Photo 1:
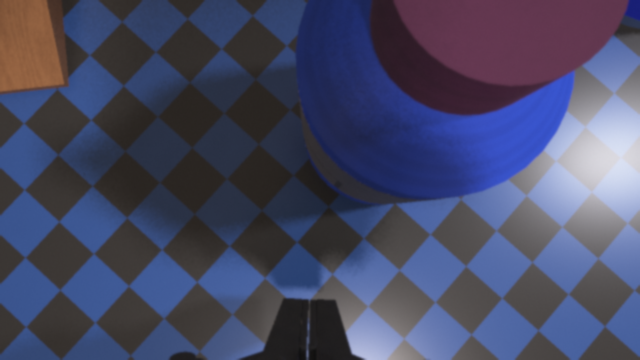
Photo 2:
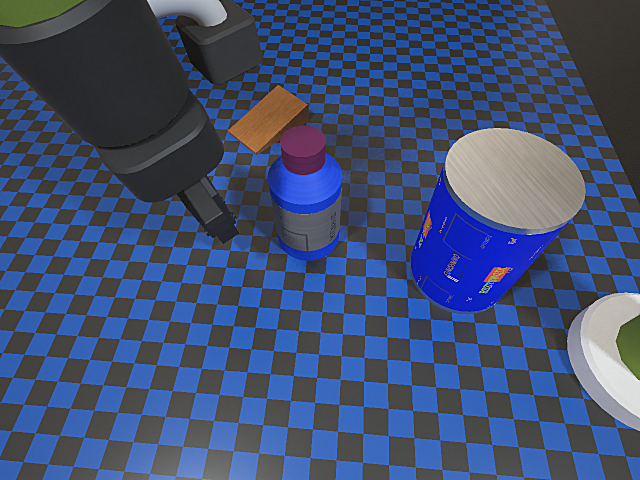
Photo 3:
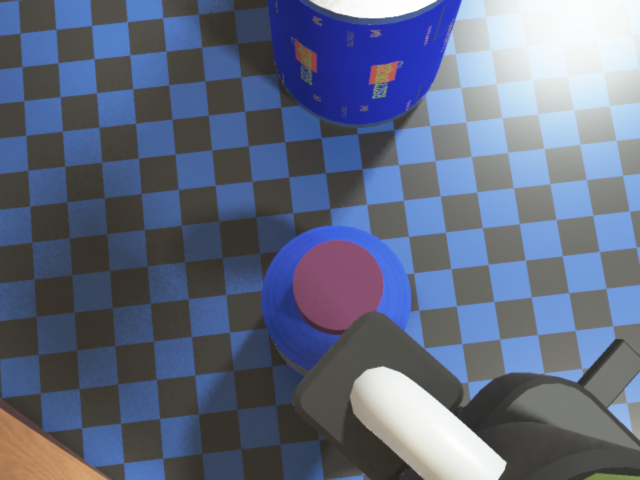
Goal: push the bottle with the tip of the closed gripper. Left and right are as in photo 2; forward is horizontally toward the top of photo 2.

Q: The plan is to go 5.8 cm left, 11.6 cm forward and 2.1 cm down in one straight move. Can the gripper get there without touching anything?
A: Yes
